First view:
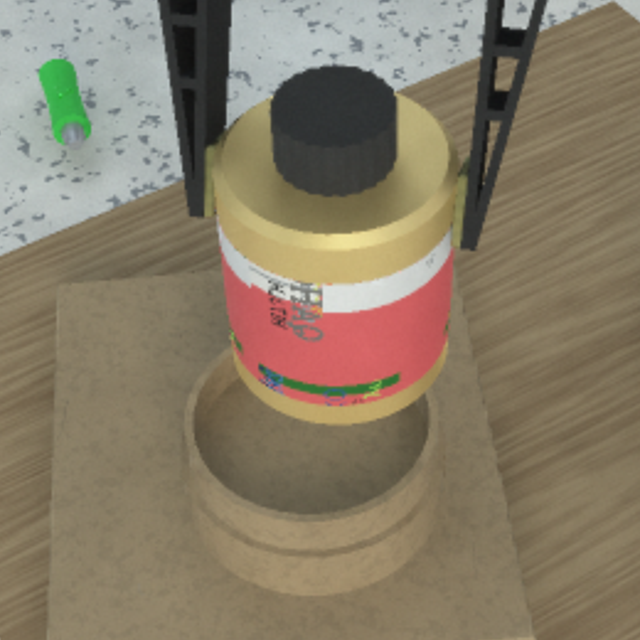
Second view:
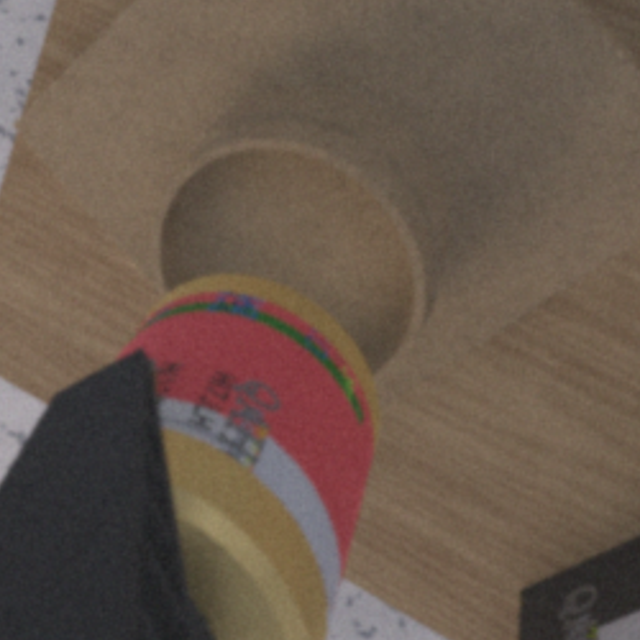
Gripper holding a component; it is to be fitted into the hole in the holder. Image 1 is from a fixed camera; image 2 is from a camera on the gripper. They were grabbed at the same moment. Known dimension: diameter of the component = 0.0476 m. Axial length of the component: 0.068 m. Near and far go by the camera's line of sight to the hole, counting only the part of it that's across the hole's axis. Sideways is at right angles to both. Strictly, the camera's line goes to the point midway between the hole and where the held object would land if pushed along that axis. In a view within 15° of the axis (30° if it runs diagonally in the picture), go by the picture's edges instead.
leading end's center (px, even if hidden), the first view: (339, 345)
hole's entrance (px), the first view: (311, 416)
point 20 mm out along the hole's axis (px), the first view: (308, 361)
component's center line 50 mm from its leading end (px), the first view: (335, 176)
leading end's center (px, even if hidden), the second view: (254, 386)
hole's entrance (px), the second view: (281, 273)
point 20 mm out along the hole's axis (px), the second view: (254, 324)
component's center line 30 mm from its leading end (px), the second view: (201, 500)
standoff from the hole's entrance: 28 mm
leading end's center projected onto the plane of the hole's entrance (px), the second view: (292, 306)
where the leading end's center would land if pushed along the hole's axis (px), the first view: (341, 424)

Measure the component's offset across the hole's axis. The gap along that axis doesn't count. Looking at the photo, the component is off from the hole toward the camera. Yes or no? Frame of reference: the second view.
No

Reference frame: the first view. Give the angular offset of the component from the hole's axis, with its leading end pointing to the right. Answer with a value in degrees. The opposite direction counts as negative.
0

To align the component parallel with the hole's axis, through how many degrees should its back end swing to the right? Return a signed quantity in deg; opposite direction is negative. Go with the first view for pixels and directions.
0
